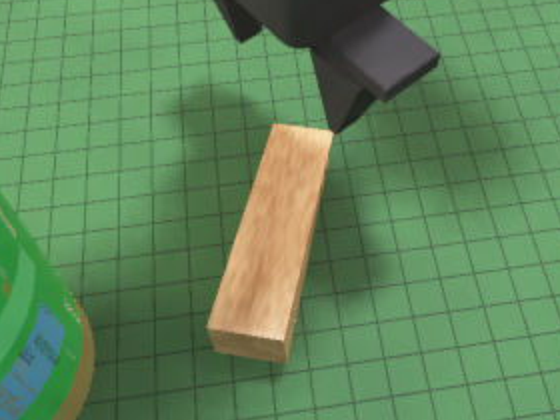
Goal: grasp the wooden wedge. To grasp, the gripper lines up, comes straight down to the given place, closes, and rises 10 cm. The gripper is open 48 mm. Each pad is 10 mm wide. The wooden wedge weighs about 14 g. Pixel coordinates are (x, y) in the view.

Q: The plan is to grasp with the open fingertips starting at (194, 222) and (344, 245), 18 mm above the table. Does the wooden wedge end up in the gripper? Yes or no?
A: No
